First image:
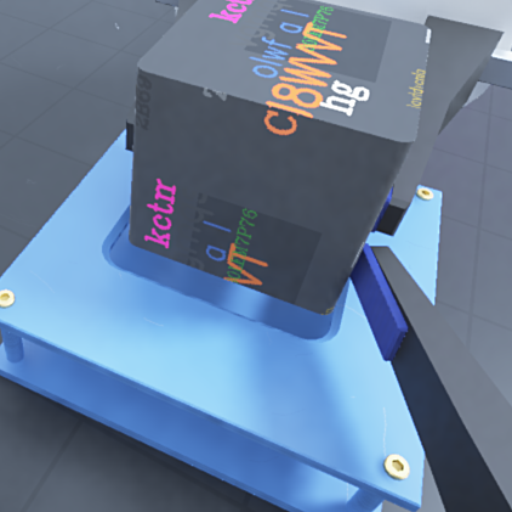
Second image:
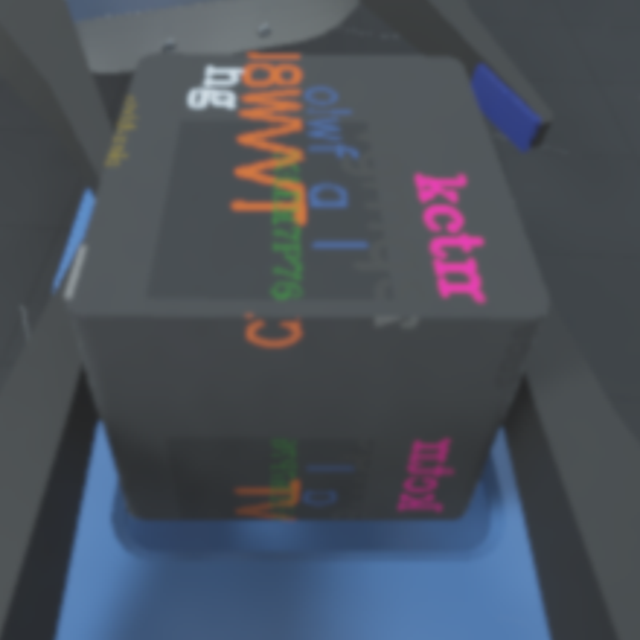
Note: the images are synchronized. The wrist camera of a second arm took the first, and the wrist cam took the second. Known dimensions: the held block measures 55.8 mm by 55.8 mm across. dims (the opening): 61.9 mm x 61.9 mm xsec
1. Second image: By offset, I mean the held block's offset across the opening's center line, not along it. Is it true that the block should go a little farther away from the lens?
Yes
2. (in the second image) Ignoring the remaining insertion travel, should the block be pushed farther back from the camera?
Yes.
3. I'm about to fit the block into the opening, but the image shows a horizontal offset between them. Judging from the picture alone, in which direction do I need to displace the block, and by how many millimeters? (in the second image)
Right, 1.9 mm.
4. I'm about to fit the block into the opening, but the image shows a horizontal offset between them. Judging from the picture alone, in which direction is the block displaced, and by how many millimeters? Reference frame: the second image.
Left, 1.9 mm.
